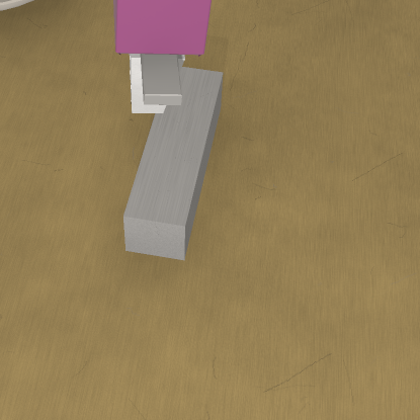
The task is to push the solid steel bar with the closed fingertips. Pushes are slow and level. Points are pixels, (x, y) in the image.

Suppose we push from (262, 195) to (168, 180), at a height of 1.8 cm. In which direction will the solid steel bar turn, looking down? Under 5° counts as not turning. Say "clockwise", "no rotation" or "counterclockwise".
clockwise

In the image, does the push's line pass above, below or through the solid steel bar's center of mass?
Below it

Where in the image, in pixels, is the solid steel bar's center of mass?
(176, 156)

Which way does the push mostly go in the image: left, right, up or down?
left
